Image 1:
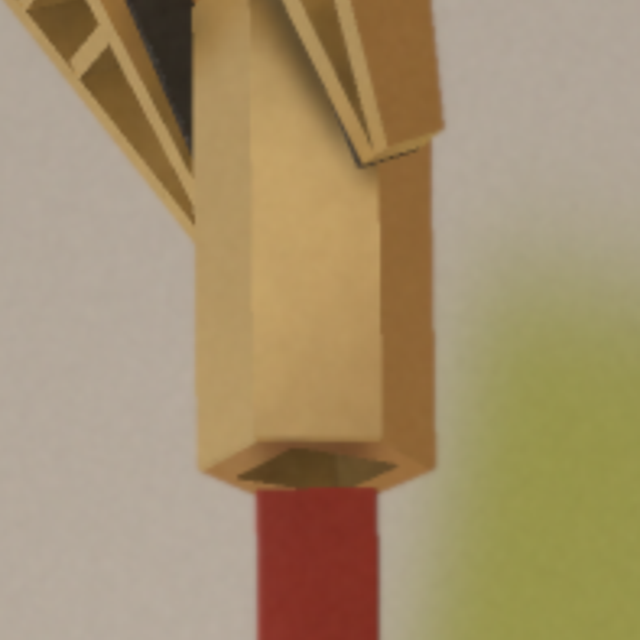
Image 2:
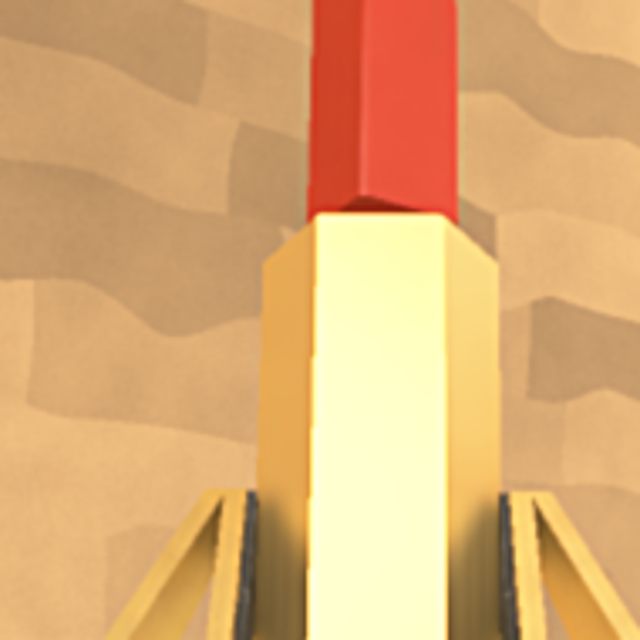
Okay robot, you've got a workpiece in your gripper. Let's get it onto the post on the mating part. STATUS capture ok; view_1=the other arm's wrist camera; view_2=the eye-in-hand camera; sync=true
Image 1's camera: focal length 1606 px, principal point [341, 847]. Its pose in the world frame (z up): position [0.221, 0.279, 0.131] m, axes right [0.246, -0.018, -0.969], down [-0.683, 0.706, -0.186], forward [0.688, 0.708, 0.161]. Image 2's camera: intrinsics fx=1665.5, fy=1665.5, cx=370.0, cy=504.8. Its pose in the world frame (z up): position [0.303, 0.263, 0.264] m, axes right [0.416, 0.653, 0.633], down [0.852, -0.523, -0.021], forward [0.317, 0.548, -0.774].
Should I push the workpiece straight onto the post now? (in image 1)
No. Twist the workpiece 30.9° clockwise, as seen from its rear end. Then push it straight on.
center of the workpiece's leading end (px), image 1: [316, 471]
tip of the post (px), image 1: [317, 504]
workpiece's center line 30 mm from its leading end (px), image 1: [312, 103]
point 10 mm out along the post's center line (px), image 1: [315, 380]
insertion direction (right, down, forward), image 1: [0.01, 1.00, -0.05]
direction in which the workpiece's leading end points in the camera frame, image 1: [0.01, 1.00, -0.05]
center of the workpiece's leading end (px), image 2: [380, 260]
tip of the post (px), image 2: [381, 231]
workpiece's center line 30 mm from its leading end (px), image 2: [376, 617]
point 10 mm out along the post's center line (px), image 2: [380, 343]
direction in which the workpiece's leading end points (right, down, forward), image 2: [0.01, -0.95, 0.30]
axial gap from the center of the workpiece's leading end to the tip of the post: 2.6 mm
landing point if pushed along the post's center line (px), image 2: [381, 231]
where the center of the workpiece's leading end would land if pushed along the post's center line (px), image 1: [317, 504]
